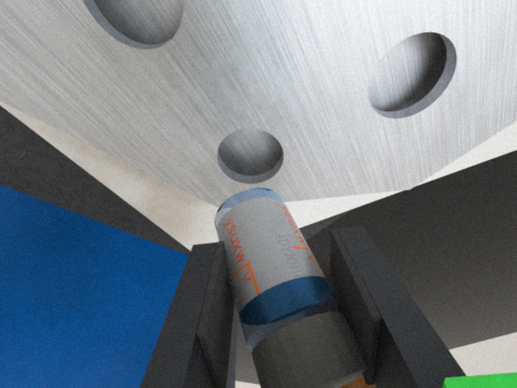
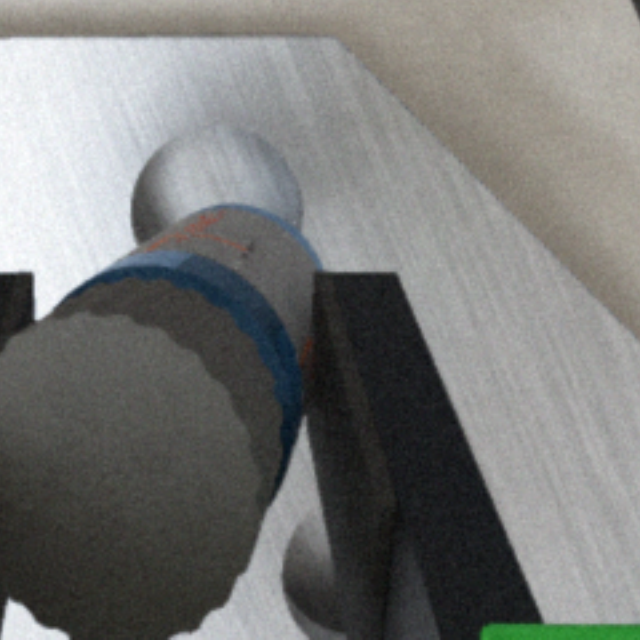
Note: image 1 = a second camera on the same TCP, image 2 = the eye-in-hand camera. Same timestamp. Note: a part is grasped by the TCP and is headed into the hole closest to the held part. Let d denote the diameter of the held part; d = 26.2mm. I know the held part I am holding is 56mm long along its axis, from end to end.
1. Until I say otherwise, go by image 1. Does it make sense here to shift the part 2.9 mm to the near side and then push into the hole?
Not yet. That move goes the wrong way. Tilt the part's rear end 17° left, pivoting on its leading end. Shift the part 2.9 mm to the far side. Then slide it straight in.
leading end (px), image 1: x=248, y=211
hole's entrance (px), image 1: x=250, y=158
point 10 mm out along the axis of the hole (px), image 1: x=250, y=171
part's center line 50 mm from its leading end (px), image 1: x=308, y=361
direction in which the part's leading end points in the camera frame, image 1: [-0.31, -0.68, 0.67]
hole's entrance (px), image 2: x=217, y=212
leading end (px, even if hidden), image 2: x=238, y=296
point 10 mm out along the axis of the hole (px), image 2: x=221, y=225
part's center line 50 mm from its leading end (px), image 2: x=125, y=444
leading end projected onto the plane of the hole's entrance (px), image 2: x=217, y=228
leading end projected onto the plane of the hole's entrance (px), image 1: x=249, y=153
